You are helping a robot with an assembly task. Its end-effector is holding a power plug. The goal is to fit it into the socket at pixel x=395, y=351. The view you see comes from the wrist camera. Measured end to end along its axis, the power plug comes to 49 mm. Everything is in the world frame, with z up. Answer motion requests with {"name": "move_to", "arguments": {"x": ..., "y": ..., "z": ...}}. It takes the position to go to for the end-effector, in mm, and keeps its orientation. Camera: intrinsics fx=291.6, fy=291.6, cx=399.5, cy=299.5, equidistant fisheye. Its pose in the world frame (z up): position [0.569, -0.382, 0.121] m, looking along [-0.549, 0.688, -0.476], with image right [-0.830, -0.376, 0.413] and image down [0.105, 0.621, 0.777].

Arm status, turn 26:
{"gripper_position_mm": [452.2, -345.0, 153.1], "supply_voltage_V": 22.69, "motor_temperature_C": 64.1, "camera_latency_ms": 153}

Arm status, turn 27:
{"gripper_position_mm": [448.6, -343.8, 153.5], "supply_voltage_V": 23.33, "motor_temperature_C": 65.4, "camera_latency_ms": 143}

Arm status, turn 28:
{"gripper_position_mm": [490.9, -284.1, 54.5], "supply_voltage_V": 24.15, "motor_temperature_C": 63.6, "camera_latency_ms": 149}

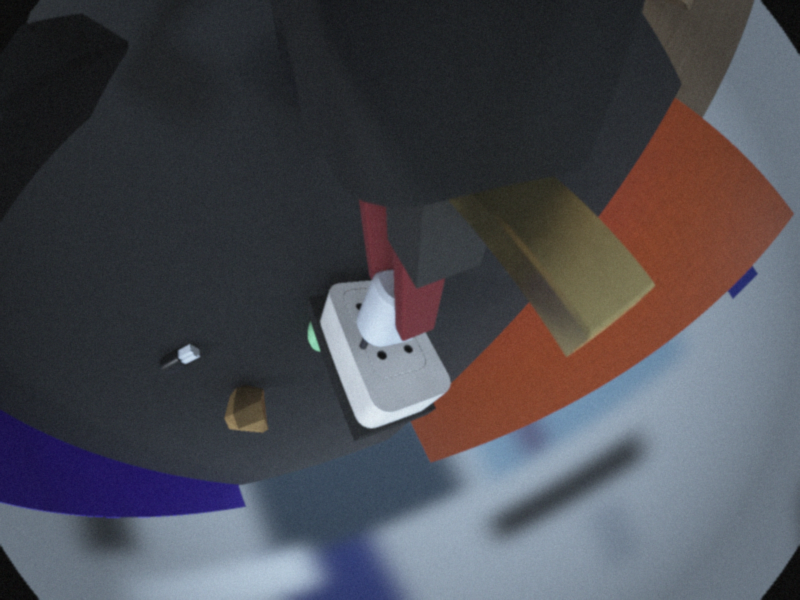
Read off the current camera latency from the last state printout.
149 ms
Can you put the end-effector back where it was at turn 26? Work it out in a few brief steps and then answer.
Now at [490.9, -284.1, 54.5]
Move by [-38.7, -60.9, 98.6]
x: 490.9 - 38.7 = 452.2
y: -284.1 - 60.9 = -345.0
z: 54.5 + 98.6 = 153.1
Answer: {"name": "move_to", "arguments": {"x": 452.2, "y": -345.0, "z": 153.1}}
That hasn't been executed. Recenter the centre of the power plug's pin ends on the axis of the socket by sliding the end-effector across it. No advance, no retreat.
{"name": "move_to", "arguments": {"x": 478.2, "y": -284.1, "z": 59.4}}
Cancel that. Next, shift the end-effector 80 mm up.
{"name": "move_to", "arguments": {"x": 490.9, "y": -284.1, "z": 134.5}}
